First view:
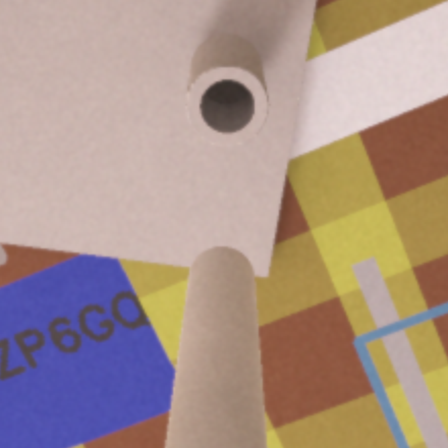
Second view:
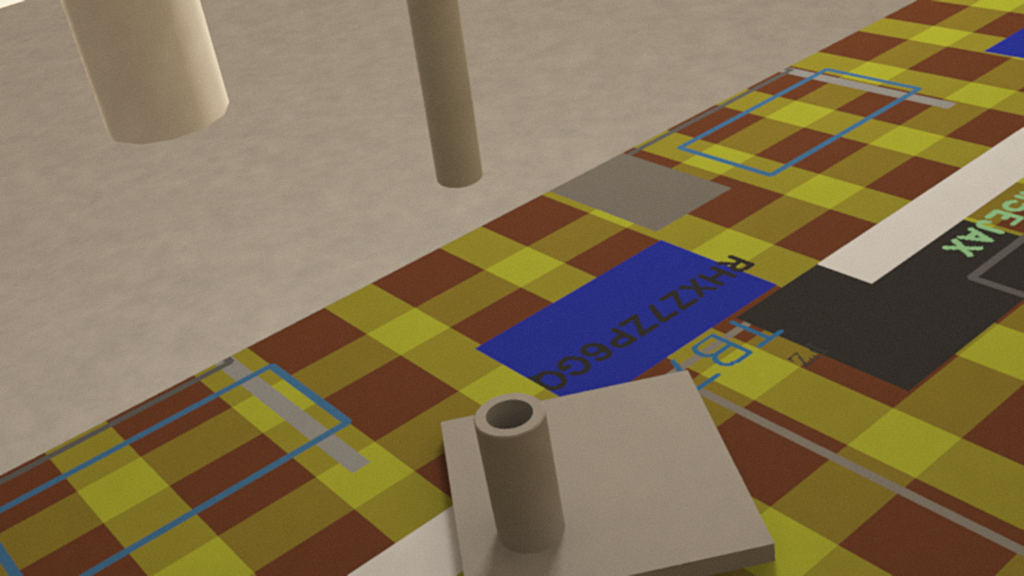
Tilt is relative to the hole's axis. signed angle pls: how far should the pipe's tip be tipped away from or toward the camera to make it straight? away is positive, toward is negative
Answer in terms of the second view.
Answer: -6°

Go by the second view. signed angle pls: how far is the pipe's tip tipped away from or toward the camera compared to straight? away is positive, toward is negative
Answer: +6°

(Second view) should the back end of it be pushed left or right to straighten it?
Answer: left

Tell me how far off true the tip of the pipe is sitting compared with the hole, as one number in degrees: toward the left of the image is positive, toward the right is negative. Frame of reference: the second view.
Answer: 2°

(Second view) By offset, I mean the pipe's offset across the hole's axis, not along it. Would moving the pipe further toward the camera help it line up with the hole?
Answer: Yes

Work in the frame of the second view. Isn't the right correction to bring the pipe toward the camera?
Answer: Yes

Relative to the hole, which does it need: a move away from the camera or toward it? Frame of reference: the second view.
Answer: toward

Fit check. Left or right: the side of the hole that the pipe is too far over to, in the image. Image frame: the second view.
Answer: Left
